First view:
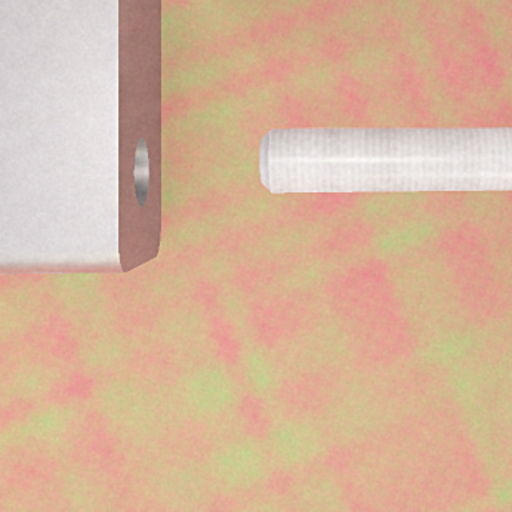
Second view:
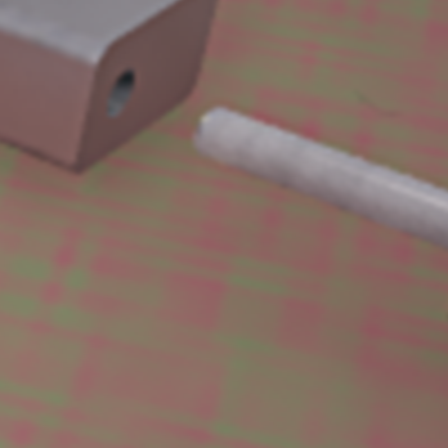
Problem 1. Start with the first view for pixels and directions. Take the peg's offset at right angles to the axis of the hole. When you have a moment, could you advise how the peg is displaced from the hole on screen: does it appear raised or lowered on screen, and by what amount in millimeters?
Raised, 1 mm
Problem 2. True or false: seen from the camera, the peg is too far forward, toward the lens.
False
